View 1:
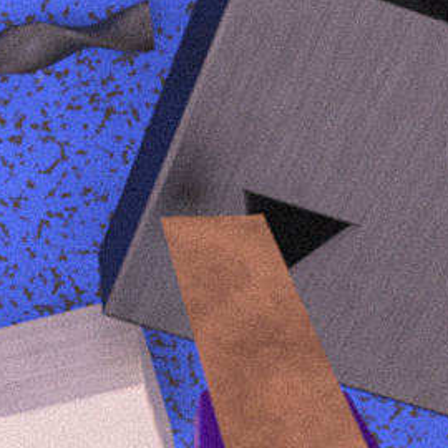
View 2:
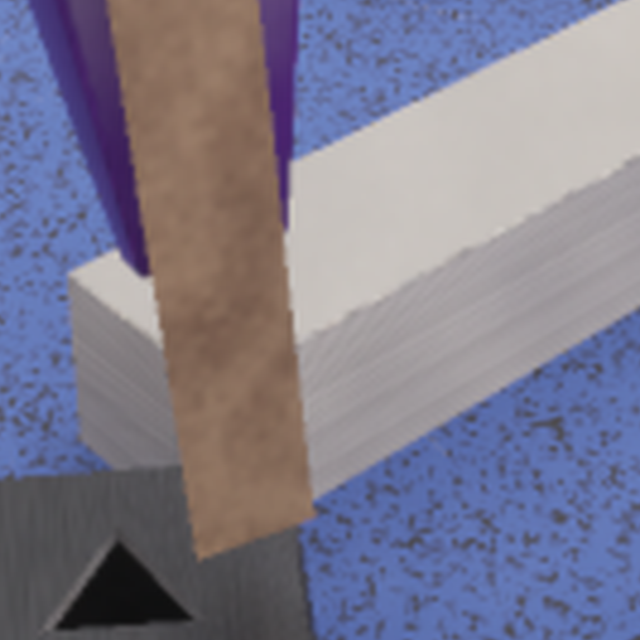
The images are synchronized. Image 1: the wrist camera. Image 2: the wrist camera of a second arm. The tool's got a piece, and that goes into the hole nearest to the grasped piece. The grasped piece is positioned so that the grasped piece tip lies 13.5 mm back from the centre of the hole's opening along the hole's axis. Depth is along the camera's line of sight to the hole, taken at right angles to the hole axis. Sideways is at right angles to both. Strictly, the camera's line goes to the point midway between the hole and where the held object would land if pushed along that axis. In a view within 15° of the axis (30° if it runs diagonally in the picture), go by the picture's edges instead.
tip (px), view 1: [208, 241]
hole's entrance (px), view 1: [287, 239]
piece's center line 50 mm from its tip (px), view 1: [271, 421]
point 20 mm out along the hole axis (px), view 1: [309, 284]
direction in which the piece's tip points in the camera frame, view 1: [-0.04, -0.54, 0.84]
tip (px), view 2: [242, 518]
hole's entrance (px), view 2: [121, 591]
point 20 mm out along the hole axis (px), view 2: [115, 497]
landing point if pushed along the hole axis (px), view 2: [242, 581]
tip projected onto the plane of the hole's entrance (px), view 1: [199, 213]

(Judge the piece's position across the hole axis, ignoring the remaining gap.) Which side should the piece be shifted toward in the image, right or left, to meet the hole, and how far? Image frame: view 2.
Left, 19.0 mm

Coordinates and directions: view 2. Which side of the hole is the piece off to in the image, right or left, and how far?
Right, 19.0 mm

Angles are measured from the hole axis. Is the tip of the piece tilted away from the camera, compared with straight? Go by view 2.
No

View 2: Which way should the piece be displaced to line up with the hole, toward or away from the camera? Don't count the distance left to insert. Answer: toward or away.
toward

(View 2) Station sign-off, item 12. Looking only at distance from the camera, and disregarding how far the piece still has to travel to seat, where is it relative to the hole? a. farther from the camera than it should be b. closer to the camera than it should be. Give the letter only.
a

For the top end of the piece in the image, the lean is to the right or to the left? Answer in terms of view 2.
left

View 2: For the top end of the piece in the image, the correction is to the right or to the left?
right

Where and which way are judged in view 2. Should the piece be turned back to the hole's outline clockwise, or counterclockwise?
clockwise
